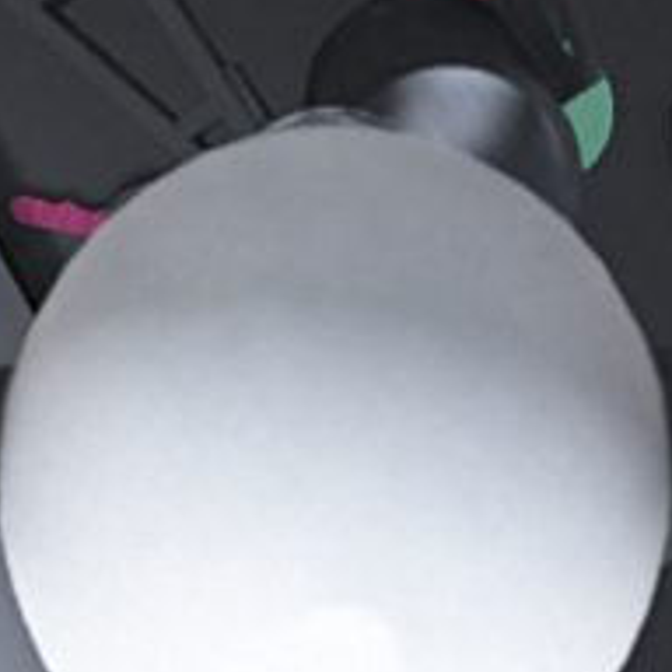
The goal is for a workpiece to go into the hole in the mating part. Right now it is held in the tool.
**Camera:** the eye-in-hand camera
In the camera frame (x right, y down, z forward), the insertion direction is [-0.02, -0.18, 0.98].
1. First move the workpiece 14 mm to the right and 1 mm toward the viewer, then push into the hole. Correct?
Yes. It's already straight, so go ahead.
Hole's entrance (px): (448,182)
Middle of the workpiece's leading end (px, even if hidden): (330,210)
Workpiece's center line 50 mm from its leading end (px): (334,416)
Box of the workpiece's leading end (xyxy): [228, 111, 433, 307]
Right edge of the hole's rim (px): (565,165)
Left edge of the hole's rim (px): (331,200)
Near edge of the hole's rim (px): (431,69)
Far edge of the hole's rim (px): (464,292)
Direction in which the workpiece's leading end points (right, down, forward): [-0.02, -0.18, 0.98]
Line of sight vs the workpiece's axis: 18.9 degrees
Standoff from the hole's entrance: 0 mm
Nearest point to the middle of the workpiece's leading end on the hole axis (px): (448,183)
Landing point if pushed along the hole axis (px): (330,210)
